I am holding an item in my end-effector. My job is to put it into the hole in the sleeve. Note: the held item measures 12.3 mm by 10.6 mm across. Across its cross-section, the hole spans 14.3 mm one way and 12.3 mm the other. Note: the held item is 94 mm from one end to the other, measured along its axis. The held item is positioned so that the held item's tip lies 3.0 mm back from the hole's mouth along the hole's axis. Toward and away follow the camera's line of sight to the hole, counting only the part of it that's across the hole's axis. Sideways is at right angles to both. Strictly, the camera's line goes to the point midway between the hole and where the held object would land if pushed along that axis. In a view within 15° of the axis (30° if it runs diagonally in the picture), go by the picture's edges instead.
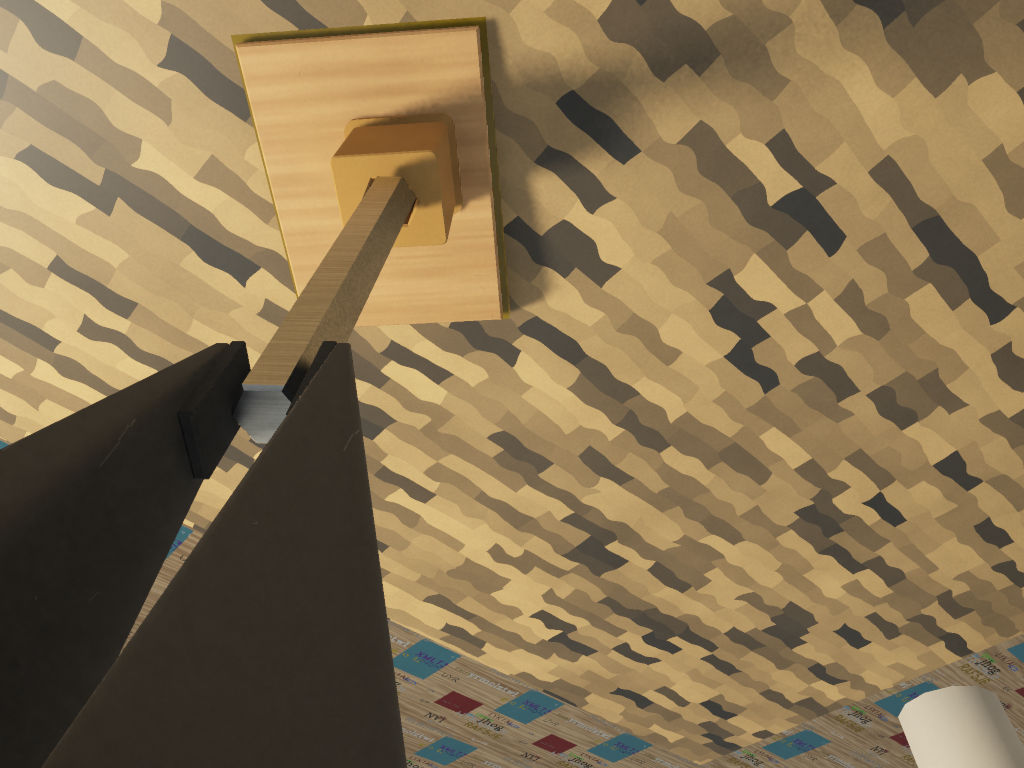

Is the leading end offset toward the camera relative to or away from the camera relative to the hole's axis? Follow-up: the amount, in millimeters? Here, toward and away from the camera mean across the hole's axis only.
toward, 3 mm
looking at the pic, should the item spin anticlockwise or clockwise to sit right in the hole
anticlockwise
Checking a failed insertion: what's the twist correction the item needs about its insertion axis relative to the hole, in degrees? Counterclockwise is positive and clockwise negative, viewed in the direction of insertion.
4°
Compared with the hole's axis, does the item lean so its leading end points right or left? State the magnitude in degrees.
right, 2°
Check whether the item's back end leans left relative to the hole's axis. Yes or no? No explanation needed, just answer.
yes
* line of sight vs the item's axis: 23°
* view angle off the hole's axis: 22°
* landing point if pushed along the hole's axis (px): (393, 192)
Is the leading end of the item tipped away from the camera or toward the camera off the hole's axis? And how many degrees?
toward, 1°
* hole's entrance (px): (390, 202)
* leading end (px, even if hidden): (391, 196)
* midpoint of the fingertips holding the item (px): (289, 370)
